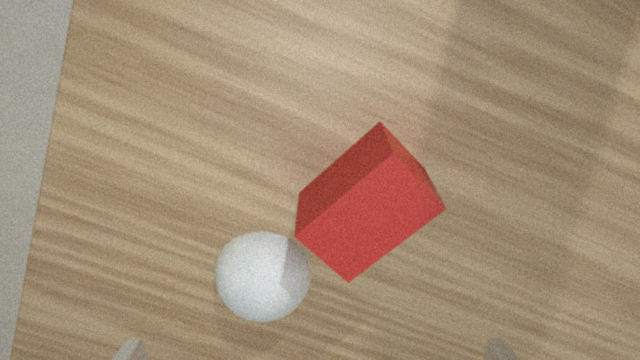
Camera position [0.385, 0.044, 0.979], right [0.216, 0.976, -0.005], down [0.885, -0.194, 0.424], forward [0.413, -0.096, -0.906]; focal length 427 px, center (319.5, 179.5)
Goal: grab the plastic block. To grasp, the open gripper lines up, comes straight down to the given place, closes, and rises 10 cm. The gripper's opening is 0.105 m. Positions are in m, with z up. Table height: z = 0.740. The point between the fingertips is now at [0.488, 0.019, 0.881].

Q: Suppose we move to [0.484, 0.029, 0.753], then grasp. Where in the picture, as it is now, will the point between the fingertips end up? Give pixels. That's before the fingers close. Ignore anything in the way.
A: [333, 171]

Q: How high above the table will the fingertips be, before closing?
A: 0.013 m

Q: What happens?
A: A finger hits the plastic block on the way in.
